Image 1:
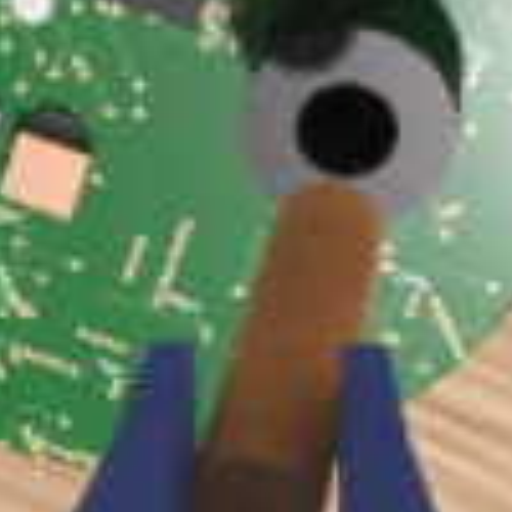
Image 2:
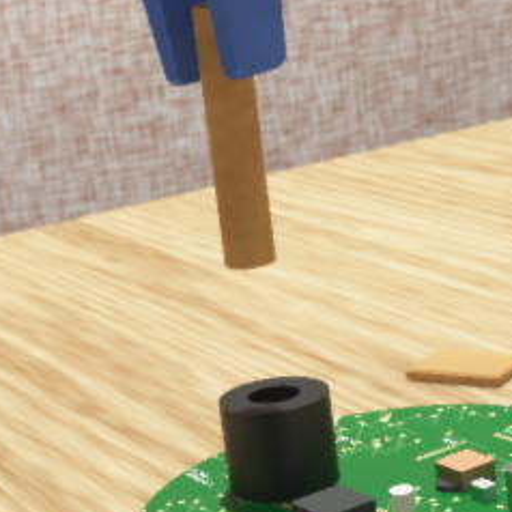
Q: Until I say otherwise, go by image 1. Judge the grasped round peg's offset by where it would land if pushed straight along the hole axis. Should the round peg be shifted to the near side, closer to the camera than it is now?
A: No

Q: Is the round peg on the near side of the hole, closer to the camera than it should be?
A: Yes

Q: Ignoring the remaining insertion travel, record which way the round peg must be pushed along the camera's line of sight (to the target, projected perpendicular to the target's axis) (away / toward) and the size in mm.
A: Away, 1 mm
